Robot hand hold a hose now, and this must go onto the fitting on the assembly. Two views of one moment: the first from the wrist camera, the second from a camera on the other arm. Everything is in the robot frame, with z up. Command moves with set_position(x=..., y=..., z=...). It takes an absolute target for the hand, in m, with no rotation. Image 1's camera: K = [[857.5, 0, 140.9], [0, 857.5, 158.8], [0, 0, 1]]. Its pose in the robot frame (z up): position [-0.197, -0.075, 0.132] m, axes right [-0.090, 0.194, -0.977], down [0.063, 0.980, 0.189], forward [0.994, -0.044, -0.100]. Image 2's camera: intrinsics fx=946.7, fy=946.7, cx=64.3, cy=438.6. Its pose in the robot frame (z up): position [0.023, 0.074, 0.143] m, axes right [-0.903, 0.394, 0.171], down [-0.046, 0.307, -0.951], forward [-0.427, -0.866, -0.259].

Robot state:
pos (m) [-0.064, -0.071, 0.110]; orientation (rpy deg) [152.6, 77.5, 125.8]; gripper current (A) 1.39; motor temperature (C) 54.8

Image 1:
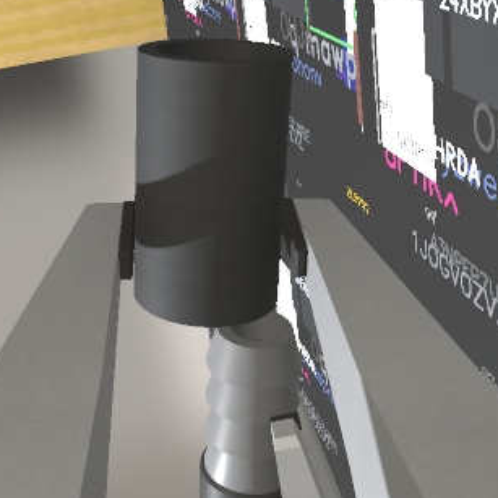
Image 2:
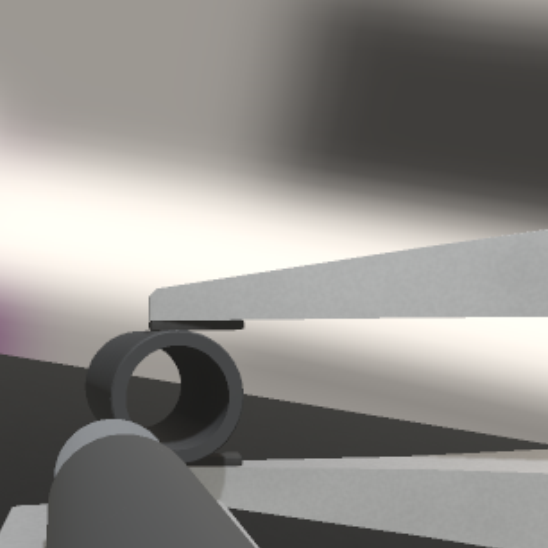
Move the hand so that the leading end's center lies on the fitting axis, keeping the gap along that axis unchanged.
set_position(x=-0.054, y=-0.074, z=0.099)
